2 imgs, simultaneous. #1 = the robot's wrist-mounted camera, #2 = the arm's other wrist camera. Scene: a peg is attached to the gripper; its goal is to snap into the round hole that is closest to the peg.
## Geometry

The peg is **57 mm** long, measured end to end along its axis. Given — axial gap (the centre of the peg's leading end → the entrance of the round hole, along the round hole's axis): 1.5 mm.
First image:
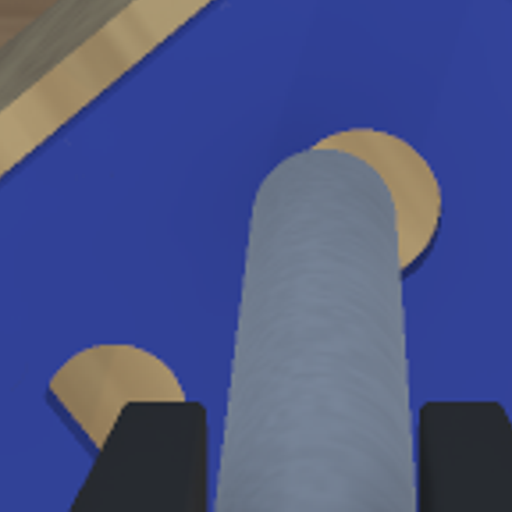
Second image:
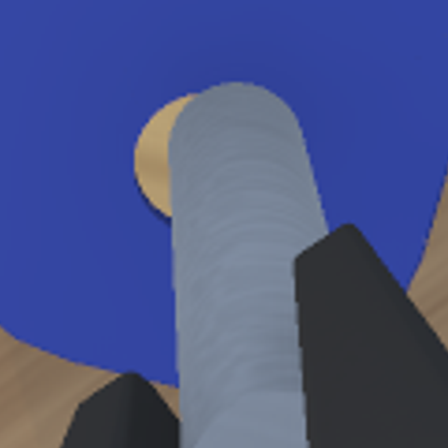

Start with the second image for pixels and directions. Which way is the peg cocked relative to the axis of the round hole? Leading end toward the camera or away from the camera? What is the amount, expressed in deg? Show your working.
If it were straight, the peg would be seen about 20° from end-on
It's seen about 19° from end-on
Its rear end leans 20 - 19 = 1° toward the camera, so its leading end points away from the camera
Answer: Away, 1°

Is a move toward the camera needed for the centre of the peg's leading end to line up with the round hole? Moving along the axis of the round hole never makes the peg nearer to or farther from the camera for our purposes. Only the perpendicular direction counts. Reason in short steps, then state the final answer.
The second image: leading end at [235, 148], round hole at [208, 165]
The first image: leading end at [324, 221], round hole at [362, 210]
Let g be the gap along the axis, d the offset away from the second image's camera, and s the offset to the right in the second image
s ≈ 2.5 mm
In the second image it looks -1.1 mm out along the axis: 0.35 g + 0.94 d - 0.02 s = -1.1
In the first image it looks 0.7 mm out along the axis: 0.35 g - 0.8 d - 0.48 s = 0.7
Solving: g = 1.6 mm, d = -1.7 mm
Answer: No
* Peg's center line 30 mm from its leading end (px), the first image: [318, 417]
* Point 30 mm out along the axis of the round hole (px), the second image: [224, 317]
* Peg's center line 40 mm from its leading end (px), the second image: [267, 355]
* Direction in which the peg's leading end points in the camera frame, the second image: [-0.01, -0.11, 0.99]
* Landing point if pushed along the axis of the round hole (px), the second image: [235, 142]
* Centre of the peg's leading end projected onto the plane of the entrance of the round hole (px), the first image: [324, 214]

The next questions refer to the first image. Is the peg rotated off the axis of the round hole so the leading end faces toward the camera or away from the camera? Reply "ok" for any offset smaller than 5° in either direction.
ok
